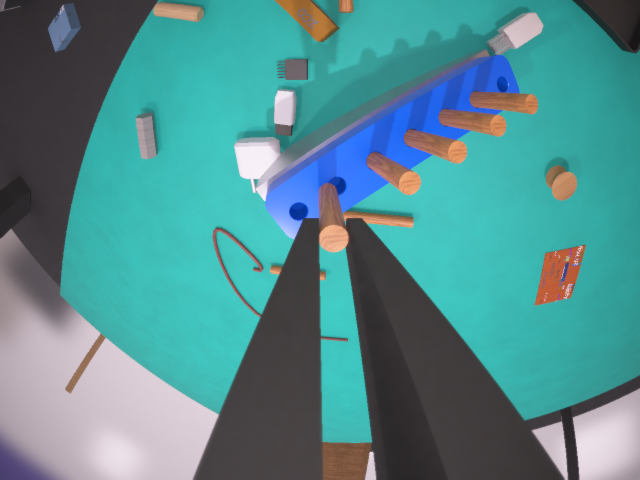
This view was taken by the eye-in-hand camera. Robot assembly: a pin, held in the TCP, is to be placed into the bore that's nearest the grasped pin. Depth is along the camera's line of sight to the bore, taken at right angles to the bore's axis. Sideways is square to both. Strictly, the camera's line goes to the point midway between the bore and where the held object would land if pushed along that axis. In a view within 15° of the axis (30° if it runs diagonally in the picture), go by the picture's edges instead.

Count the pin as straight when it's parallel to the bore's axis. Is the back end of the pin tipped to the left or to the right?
left
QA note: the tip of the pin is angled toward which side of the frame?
Right
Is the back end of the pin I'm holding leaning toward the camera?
Yes.
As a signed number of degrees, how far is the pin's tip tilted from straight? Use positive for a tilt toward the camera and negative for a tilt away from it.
-6°
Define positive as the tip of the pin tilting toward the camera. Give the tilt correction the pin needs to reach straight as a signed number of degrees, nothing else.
6
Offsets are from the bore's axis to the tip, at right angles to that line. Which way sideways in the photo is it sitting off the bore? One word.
left
